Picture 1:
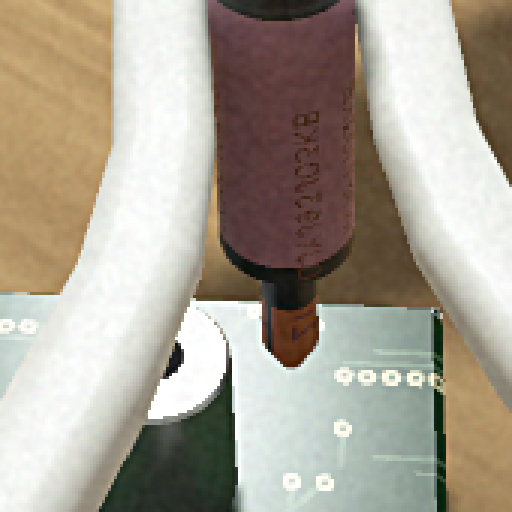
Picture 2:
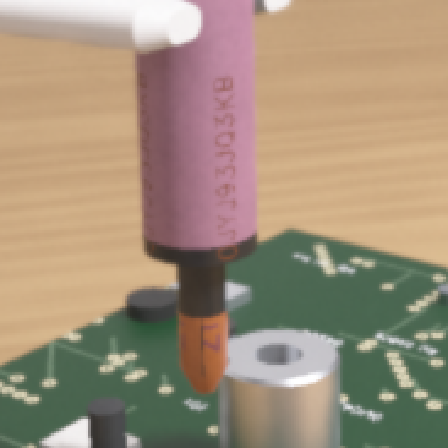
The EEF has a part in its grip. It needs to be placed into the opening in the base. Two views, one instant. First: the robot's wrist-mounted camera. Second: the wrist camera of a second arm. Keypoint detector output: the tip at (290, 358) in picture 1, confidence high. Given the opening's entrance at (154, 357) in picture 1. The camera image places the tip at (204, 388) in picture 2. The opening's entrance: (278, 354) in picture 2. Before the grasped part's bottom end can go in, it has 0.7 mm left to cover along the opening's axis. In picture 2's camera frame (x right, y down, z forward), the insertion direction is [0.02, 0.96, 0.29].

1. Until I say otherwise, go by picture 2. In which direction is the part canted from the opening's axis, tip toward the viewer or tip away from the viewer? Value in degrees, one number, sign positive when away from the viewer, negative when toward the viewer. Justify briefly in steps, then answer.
Tip at (204, 388)
30 mm back along its center line: (195, 91)
If it were straight, that would be at (195, 91)
The difference has a component of 0.1 px toward the viewer
At about 2.78 px/mm, that's 0.1 / 2.78 = 0.0 mm
Its tail end leans asin(0.0 / 30) = 0° that way
=> 0
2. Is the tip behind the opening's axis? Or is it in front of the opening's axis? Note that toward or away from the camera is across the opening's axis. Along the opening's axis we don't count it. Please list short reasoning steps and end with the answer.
Picture 2: tip at (204, 388), opening at (278, 354)
Picture 1: tip at (290, 358), opening at (154, 357)
Let g be the gap along the axis, d the offset away from picture 2's camera, and s the offset to the right in picture 2
s ≈ -7.4 mm
In picture 2 it looks -3.2 mm out along the axis: 0.9 g + 0.43 d + 0.01 s = -3.2
In picture 1 it looks 11.3 mm across the axis (right is positive): -0.87 d - 0.49 s = 11.3
Solving: g = 0.7 mm, d = -8.8 mm
=> in front
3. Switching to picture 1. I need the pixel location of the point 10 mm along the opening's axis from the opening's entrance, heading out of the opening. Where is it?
(147, 274)
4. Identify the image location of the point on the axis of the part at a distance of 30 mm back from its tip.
(283, 89)
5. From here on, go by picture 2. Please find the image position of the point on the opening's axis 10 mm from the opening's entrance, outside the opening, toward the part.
(276, 264)
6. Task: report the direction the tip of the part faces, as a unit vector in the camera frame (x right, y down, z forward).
[0.02, 0.96, 0.29]
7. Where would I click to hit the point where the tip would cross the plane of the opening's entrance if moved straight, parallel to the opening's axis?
(205, 395)
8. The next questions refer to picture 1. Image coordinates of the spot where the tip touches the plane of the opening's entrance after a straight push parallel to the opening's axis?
(291, 364)
